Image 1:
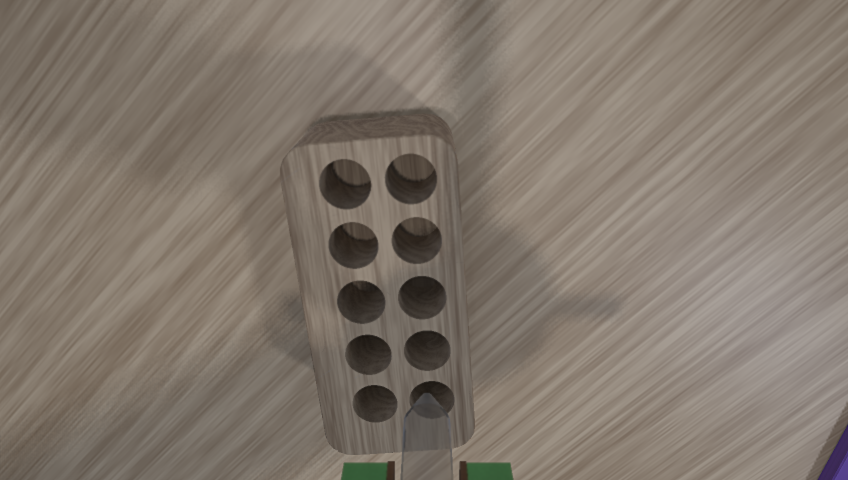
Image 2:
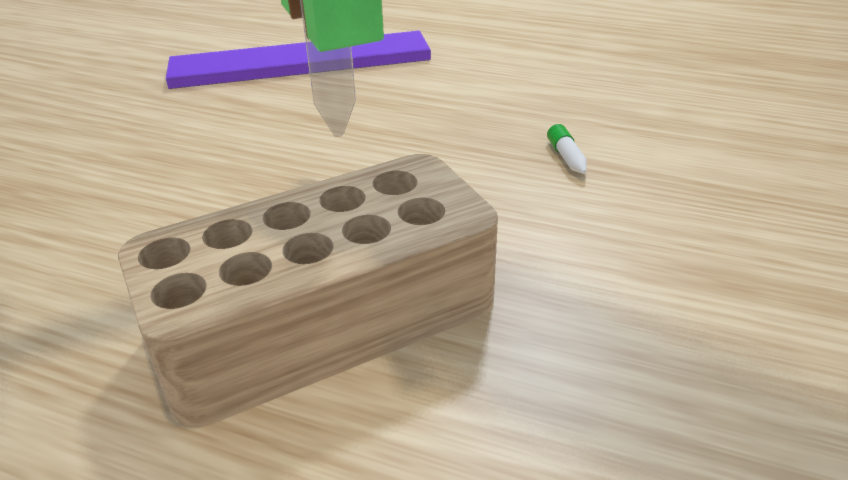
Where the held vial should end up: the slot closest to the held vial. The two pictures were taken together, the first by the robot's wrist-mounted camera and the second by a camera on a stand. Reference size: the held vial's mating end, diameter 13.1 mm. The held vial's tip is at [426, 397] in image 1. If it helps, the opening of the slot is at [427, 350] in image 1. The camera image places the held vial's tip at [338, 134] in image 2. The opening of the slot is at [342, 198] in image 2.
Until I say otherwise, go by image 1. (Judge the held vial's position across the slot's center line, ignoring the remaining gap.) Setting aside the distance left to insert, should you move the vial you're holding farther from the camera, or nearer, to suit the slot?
Nearer
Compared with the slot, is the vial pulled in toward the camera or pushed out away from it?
Pushed out
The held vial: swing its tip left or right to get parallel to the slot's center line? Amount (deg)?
0.1° right
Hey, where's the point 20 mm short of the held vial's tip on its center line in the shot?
[426, 442]
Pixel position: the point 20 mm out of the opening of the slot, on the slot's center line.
[427, 385]
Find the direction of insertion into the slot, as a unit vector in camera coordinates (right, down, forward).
[0.00, -0.36, 0.93]
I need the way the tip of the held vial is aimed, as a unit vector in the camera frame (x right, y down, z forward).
[0.00, -0.37, 0.93]
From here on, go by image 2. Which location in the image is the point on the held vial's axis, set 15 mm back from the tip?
[333, 91]
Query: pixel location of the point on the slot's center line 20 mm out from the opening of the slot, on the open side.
[336, 147]
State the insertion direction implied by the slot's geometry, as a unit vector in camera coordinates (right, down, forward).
[0.02, 0.79, 0.61]
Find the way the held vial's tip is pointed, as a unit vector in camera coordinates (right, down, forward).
[0.02, 0.79, 0.61]
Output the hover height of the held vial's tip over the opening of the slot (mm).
24.4
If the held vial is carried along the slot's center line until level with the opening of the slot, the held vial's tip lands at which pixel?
[345, 198]
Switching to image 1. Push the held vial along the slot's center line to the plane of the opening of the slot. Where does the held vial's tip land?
[426, 353]
